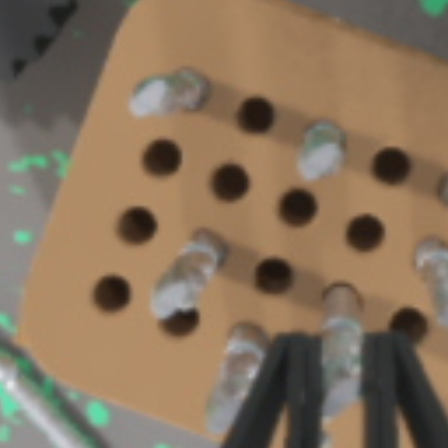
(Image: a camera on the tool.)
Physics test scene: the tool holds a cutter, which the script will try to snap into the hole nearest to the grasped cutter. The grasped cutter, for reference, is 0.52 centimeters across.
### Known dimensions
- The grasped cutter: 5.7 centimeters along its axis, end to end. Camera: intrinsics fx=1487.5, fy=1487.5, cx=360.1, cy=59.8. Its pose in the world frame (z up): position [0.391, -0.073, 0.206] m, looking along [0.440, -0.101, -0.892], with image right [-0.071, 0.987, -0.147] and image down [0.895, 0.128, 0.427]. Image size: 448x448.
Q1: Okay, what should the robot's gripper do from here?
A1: It's lined up and straight, so slide it straight in.
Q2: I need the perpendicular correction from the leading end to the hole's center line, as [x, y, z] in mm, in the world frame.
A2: [0.0, 0.0, 0.0]
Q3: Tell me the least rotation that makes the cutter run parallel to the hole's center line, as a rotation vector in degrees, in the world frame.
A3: [0, 0, 0]
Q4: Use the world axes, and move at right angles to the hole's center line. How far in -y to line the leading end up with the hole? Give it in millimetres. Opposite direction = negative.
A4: 0.0
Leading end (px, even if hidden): x=340, y=304
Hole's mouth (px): x=340, y=301
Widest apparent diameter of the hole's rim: 39 px
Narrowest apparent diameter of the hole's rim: 38 px
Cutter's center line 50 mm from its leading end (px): x=340, y=381
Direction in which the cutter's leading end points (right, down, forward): [-0.01, 0.00, 1.00]
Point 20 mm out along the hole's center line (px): x=340, y=326
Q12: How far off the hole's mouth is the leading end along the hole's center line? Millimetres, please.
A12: Can't tell exactly when looking along the axis: roughly 0 to 6 mm. A look from the side would settle it.
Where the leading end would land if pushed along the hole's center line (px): x=340, y=301
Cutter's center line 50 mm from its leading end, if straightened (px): x=340, y=381
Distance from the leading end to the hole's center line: 0.0 mm
